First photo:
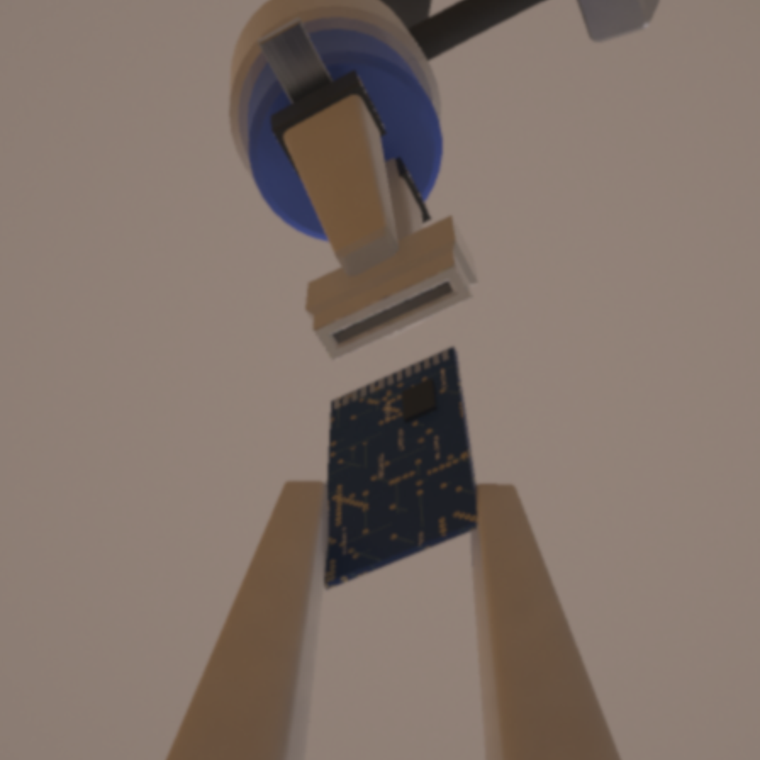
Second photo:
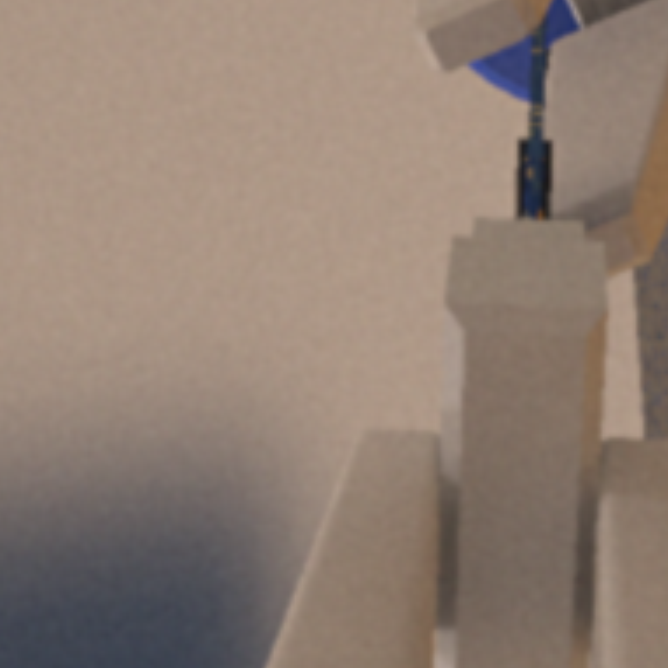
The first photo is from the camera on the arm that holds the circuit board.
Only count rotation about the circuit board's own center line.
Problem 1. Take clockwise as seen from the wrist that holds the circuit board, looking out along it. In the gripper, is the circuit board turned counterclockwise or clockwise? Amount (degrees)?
Counterclockwise, 28 deg
